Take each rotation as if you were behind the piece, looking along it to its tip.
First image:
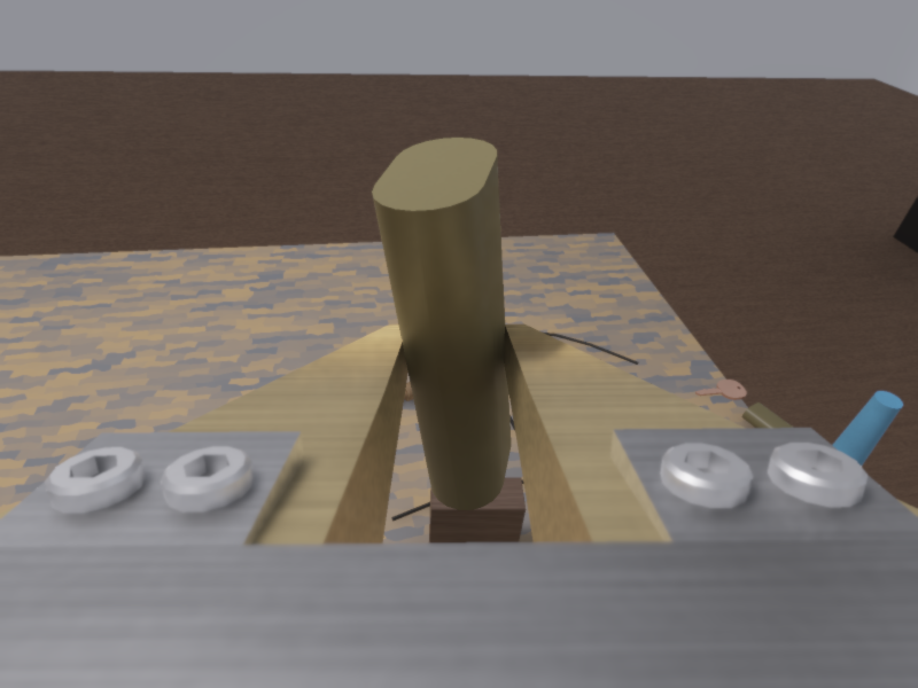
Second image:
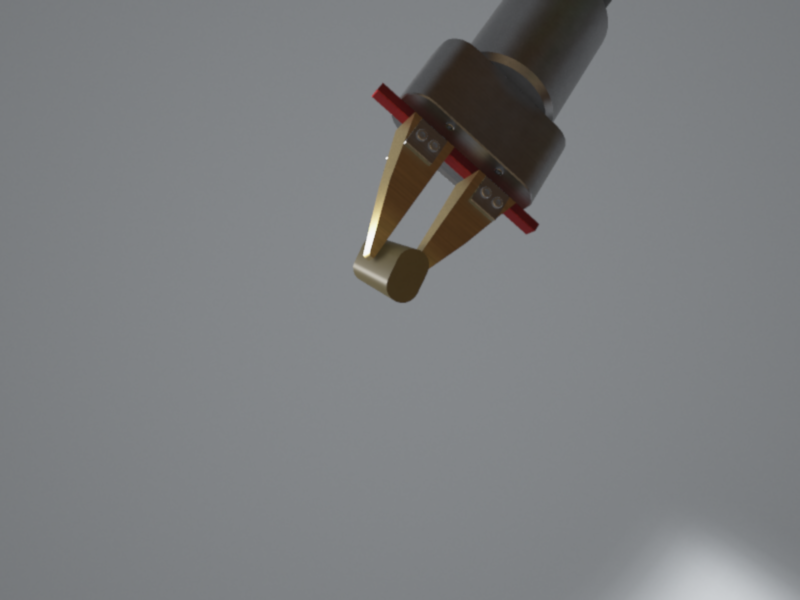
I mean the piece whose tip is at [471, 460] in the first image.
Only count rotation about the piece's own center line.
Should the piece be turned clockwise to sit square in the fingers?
No

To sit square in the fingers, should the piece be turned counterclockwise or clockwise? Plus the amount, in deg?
Counterclockwise, 13.2 deg
